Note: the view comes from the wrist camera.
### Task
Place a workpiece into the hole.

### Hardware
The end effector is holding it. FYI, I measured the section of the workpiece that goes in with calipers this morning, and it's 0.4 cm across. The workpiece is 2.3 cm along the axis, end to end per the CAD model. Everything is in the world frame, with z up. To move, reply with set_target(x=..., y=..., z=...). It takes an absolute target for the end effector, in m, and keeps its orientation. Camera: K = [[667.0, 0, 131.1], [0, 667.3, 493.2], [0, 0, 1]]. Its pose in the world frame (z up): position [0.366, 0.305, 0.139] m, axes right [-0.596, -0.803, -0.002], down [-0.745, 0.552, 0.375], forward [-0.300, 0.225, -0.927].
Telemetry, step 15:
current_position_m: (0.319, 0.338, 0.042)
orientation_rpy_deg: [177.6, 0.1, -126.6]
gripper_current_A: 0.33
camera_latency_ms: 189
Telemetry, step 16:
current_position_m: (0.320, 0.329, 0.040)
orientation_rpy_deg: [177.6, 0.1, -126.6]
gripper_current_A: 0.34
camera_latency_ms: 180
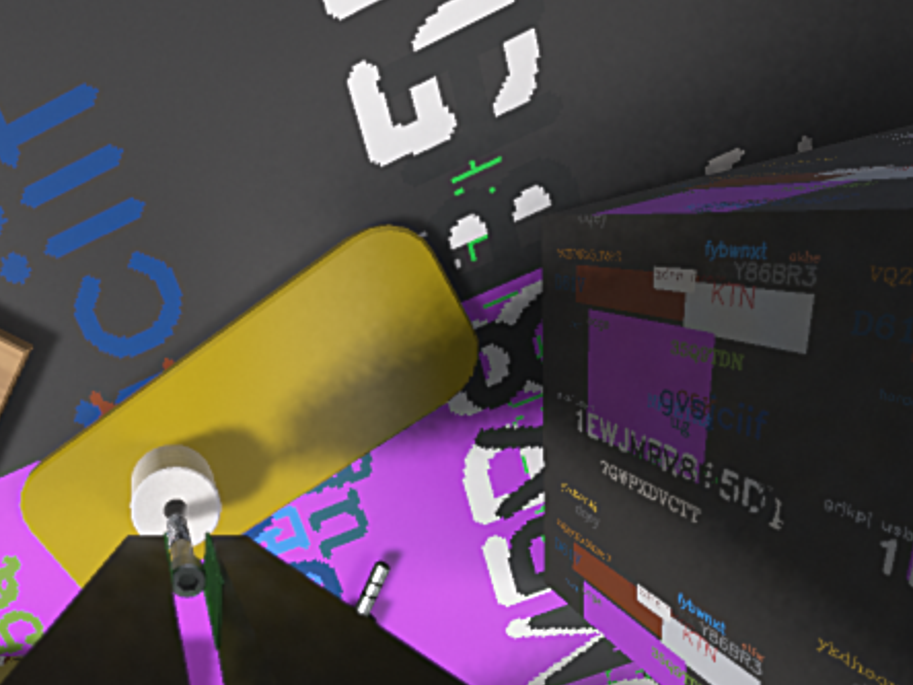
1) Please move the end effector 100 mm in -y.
set_target(x=0.320, y=0.229, z=0.040)
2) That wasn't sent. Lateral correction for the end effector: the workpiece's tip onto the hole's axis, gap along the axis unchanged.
set_target(x=0.321, y=0.328, z=0.040)
